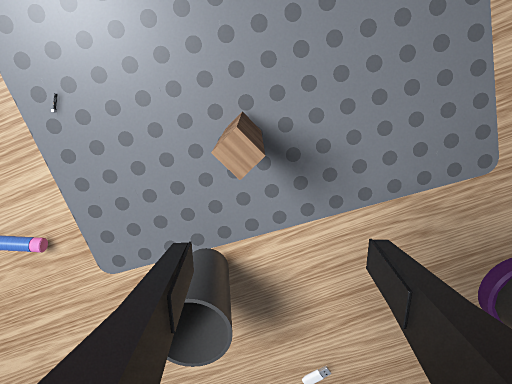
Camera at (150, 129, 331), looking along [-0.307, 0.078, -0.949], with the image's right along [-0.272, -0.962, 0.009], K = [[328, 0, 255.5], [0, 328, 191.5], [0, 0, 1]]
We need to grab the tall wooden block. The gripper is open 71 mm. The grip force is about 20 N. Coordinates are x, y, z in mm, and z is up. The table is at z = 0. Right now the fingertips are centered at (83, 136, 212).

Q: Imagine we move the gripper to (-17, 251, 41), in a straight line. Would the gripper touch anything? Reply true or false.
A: true
